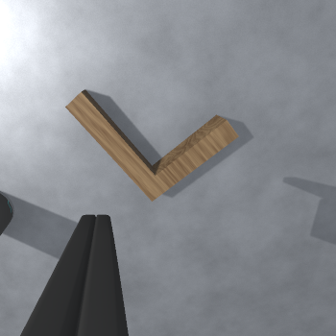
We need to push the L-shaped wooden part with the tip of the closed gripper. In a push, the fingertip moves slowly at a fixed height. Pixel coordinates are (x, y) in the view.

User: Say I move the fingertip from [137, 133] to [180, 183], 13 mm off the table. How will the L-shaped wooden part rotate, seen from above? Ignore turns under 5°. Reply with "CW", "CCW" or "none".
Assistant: none
